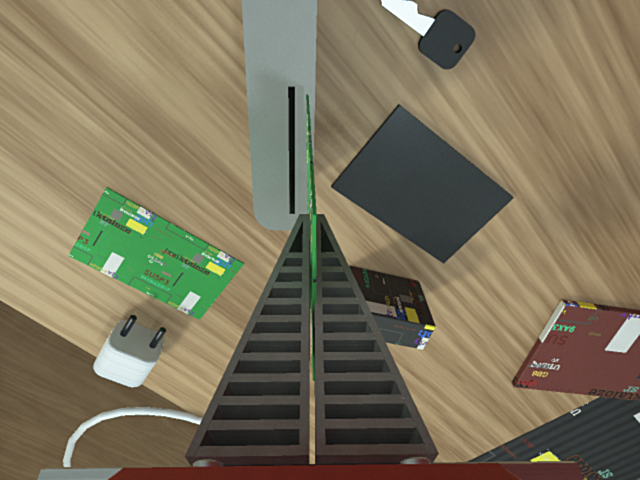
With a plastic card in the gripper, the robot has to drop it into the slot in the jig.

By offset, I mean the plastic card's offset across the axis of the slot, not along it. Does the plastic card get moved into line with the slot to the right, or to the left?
left

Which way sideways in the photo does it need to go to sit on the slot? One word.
left

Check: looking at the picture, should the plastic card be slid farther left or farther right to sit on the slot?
Farther left

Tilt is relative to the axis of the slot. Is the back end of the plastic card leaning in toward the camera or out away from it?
away

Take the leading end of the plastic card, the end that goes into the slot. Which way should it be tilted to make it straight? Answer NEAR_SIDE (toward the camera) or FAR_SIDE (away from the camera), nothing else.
FAR_SIDE
